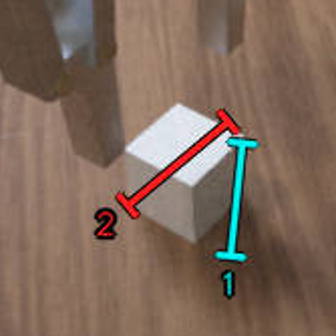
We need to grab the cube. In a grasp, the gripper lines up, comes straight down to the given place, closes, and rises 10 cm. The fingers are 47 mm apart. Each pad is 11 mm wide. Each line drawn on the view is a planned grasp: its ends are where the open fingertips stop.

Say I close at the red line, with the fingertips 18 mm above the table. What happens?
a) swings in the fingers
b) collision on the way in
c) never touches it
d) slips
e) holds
e
